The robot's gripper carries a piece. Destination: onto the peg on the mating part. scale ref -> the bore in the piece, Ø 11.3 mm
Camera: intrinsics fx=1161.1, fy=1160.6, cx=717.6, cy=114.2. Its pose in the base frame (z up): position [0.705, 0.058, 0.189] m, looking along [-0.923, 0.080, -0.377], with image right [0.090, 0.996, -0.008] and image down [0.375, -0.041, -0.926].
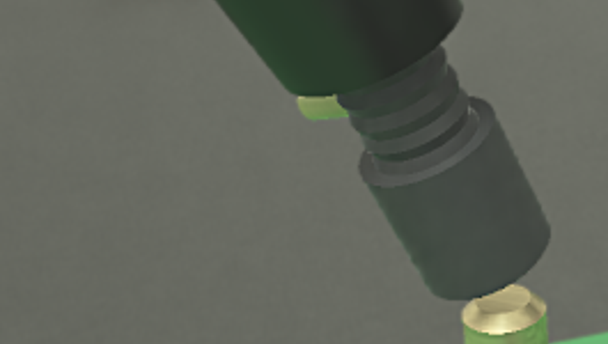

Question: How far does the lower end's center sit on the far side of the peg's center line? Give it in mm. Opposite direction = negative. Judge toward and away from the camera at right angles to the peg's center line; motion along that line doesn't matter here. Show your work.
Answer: Lower end at (488, 253), peg at (503, 298)
Gap along the axis ≈ 5.9 mm
Pushed straight on, it lands at (492, 294)
Its miss has a component of 5.3 px away from the camera
Scale that way ≈ 4.03 px/mm
Offset = 5.3 / 4.03 = 1.3 mm
So: 1.3
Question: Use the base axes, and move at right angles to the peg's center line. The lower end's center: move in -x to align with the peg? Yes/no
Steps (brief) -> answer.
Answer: Move right ≈ 1.3 mm, along [-0.13, 0.99, 0.00]
Move away from the camera ≈ -1.3 mm, along [-0.99, -0.13, 0.00]
x: 1.3 × -0.13 + -1.3 × -0.99 = 1.1 mm
So: No
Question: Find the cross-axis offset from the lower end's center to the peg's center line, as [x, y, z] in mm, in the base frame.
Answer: [1.1, 1.5, 0.0]
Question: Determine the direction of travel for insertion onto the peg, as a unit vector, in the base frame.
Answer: [0.00, 0.00, -1.00]
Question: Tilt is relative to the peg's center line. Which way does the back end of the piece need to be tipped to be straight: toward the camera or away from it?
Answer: The back end needs to be tipped away from the camera.
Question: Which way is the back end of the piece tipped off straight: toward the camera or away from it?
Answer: The back end is tipped toward the camera.
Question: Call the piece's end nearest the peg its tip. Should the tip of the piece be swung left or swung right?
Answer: It should be swung left.
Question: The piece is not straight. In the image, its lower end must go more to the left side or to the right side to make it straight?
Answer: left
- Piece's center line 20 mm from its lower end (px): (420, 127)
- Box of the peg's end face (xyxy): [475, 284, 530, 313]
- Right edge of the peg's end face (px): (530, 295)
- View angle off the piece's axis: 56°
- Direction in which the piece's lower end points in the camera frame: [0.29, 0.79, 0.54]
